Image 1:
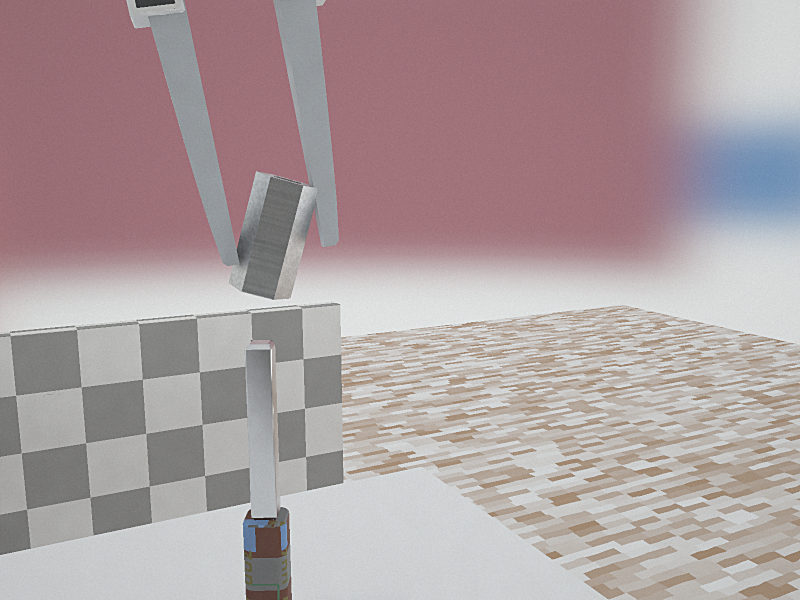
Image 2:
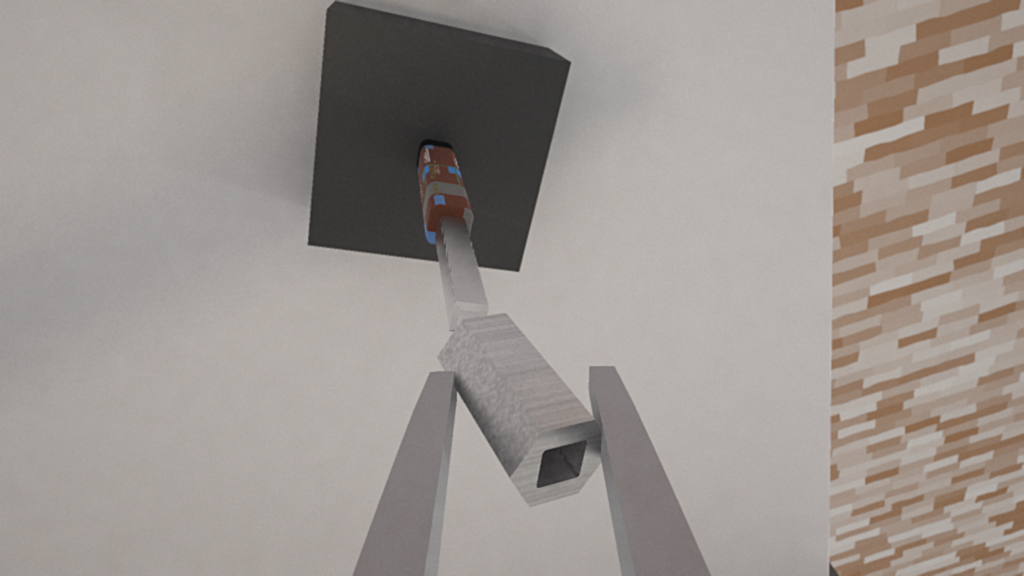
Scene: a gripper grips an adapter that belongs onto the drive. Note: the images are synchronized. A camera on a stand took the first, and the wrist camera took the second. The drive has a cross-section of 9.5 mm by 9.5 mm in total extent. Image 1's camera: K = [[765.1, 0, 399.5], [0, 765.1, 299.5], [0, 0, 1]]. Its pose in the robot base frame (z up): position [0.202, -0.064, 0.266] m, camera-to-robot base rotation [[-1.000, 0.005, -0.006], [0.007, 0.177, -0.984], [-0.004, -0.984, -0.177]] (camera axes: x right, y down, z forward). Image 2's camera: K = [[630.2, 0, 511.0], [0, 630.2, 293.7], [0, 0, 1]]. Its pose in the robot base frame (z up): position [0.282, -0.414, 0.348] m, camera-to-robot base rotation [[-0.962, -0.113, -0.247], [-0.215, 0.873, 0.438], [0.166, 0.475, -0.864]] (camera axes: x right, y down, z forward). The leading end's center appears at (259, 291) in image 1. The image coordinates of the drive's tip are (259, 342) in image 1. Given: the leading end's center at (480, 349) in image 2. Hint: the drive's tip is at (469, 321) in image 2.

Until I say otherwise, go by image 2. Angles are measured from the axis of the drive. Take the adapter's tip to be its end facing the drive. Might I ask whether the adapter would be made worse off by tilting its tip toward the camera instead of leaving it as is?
Yes
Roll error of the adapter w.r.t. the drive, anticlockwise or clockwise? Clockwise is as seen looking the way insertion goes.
Anticlockwise
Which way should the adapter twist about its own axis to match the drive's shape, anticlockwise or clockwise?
Clockwise
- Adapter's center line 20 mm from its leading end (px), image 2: (515, 399)
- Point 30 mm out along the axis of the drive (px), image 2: (483, 388)
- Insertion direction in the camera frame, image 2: [-0.17, -0.47, 0.86]
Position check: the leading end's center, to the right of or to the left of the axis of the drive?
Right
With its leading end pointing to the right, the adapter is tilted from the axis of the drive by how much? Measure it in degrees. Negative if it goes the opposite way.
-15
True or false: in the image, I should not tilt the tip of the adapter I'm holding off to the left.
True
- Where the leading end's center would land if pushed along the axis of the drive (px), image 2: (471, 312)
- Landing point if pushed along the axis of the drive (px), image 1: (261, 340)
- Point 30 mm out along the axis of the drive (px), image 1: (256, 258)
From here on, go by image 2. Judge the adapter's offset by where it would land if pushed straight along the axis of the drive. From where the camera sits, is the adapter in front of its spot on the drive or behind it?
in front
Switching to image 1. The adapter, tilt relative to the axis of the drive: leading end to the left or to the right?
Left
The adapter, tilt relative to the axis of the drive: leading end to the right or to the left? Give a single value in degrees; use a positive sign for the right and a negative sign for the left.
-16
